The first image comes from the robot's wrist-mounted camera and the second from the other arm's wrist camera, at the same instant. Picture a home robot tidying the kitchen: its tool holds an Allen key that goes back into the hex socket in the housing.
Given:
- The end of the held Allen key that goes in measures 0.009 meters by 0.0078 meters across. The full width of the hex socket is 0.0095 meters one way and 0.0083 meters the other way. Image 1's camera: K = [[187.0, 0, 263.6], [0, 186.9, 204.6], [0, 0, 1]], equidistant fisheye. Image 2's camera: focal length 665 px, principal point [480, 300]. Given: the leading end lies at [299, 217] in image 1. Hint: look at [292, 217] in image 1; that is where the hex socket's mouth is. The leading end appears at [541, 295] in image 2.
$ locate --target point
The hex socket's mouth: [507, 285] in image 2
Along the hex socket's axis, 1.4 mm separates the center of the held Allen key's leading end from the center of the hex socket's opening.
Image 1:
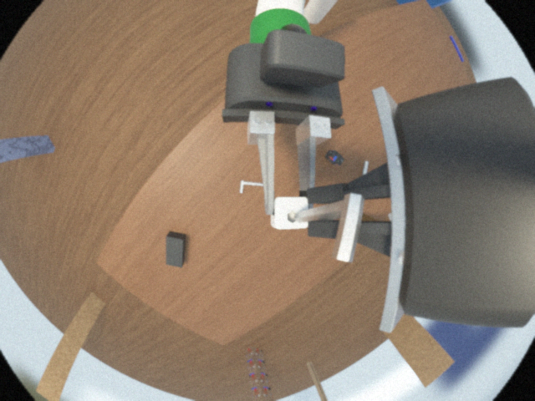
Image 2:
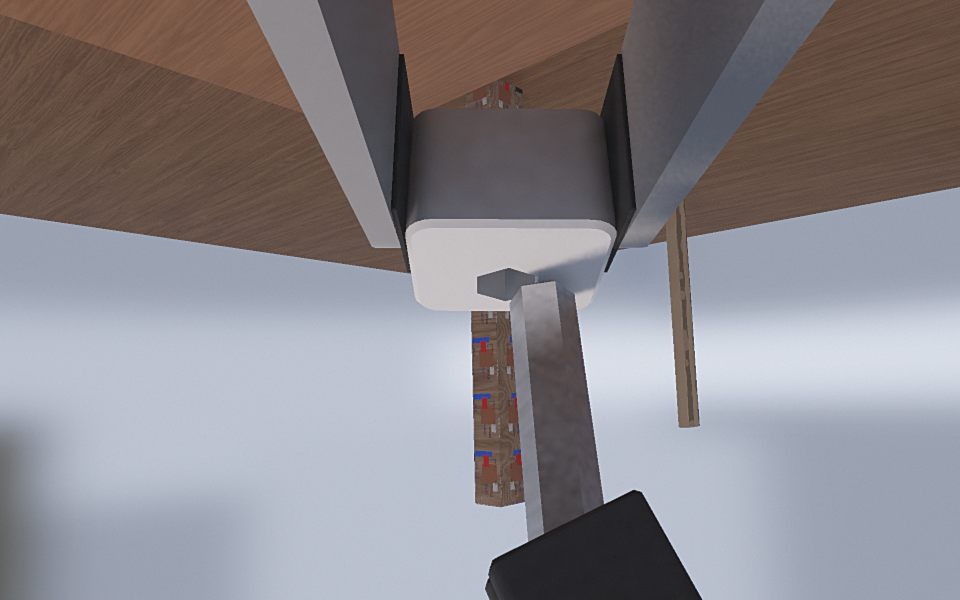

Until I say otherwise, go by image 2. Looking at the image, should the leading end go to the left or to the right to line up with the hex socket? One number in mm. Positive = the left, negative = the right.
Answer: 4.6
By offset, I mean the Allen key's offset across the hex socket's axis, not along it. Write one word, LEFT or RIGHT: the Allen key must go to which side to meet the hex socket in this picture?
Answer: LEFT
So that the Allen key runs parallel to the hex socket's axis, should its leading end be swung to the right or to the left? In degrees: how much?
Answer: 3 deg right
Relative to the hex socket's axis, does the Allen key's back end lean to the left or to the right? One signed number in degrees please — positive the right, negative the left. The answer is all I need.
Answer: 3
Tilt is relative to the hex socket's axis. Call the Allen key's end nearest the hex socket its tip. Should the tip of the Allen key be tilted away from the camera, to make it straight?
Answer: No
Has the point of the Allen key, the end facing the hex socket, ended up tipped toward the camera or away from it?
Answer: Away from it
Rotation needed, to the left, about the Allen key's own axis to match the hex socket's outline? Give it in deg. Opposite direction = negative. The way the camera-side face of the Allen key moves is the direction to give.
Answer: 18
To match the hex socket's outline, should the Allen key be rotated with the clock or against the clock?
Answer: against
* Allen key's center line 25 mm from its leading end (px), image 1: [314, 214]
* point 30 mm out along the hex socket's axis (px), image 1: [307, 217]
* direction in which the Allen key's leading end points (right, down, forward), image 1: [-0.18, 0.13, 0.98]
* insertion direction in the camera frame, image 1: [-0.14, 0.05, 0.99]
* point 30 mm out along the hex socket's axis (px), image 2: [512, 510]
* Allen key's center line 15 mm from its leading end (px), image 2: [552, 396]
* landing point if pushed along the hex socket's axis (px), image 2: [540, 286]
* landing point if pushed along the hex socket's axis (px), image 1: [298, 217]
